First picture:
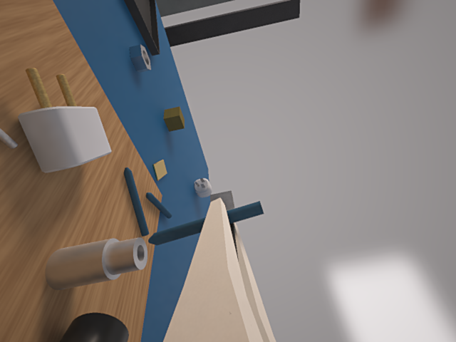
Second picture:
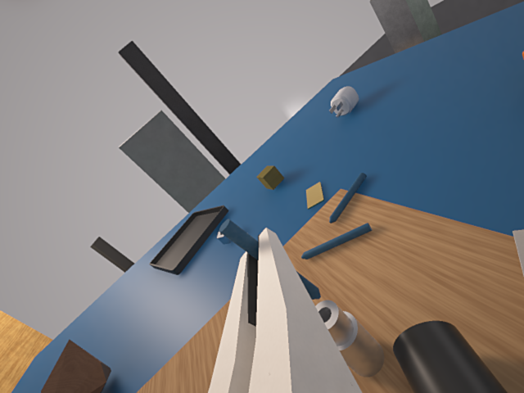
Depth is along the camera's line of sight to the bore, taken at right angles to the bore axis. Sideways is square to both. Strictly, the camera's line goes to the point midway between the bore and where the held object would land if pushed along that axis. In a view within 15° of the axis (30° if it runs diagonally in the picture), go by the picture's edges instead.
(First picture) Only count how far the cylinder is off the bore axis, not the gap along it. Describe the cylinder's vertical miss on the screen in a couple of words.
Too far up
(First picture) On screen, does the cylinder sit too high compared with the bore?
Yes
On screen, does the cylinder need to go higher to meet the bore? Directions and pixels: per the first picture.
No
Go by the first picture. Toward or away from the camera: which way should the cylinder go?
Toward the camera
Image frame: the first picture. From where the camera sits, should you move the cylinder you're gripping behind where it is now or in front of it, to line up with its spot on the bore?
In front
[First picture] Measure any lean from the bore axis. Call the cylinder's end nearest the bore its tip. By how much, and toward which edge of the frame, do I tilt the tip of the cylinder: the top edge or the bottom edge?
5° toward the top edge
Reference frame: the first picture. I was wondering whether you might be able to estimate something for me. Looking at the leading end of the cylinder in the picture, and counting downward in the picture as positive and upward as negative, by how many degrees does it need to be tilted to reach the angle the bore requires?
-5°
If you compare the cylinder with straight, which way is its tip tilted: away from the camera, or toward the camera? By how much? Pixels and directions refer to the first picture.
Away from the camera, 5 degrees
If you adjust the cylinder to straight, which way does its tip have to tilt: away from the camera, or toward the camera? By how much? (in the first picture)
Toward the camera, 5 degrees
